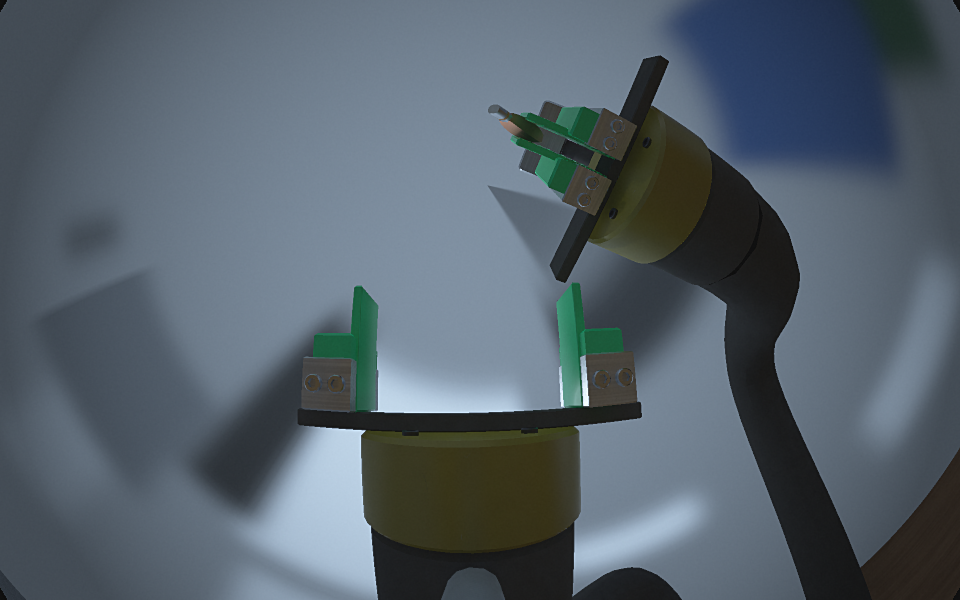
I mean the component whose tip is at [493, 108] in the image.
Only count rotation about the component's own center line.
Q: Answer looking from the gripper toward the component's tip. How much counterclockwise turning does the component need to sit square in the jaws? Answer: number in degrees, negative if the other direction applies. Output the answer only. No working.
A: 16
